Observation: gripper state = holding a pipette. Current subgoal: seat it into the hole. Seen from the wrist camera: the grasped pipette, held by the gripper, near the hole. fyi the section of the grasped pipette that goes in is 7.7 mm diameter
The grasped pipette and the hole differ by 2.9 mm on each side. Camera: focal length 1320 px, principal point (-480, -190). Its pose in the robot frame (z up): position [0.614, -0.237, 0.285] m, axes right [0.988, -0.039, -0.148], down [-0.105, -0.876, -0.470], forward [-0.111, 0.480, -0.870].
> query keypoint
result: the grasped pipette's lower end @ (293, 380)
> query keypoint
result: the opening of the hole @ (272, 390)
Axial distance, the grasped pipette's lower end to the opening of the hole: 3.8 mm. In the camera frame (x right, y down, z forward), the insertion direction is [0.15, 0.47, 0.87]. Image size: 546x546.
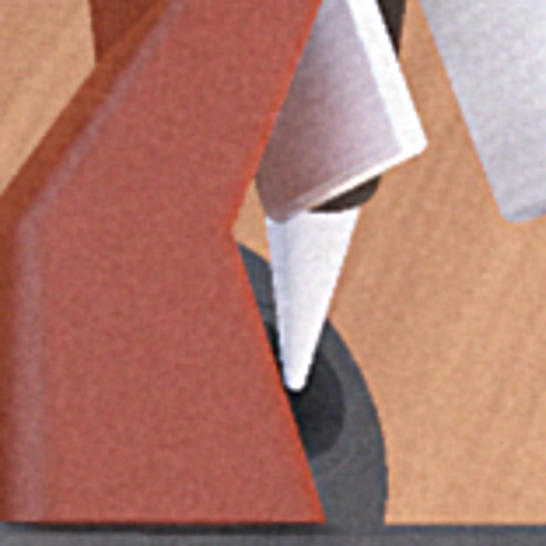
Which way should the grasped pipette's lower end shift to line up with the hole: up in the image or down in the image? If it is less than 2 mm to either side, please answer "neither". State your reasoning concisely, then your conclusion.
Tip at (293, 380), hole at (272, 390)
Gap along the axis ≈ 3.8 mm
Pushed straight in, it lands at (280, 384)
Its miss has a component of 4.8 px up in the image
Scale that way ≈ 11.25 px/mm
Offset = 4.8 / 11.25 = 0.4 mm
=> neither
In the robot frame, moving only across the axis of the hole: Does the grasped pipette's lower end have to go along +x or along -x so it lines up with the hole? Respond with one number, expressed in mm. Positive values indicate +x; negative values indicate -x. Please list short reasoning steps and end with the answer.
Move down in the image ≈ 0.4 mm, along [0.18, -0.98, 0.00]
Move farther from the camera ≈ -1.0 mm, along [0.98, 0.18, 0.00]
x: 0.4 × 0.18 + -1.0 × 0.98 = -0.9 mm
=> -0.9
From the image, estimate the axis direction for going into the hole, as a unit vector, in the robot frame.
[0.00, 0.00, -1.00]
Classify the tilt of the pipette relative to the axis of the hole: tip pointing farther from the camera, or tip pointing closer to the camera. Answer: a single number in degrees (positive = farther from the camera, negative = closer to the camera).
6
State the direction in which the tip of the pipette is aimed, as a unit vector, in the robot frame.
[0.16, -0.36, -0.92]
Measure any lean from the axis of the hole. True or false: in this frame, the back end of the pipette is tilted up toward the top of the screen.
True
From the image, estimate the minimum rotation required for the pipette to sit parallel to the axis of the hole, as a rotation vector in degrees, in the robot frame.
[21, 10, 0]
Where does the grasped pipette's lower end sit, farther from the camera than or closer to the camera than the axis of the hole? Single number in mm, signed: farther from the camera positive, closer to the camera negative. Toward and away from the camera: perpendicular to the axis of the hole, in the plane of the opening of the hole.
1.0
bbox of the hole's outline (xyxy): [202, 321, 345, 463]
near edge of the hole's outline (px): (209, 407)
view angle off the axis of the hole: 20 degrees
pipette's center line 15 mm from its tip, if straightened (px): (352, 365)
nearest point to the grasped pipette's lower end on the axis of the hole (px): (285, 387)
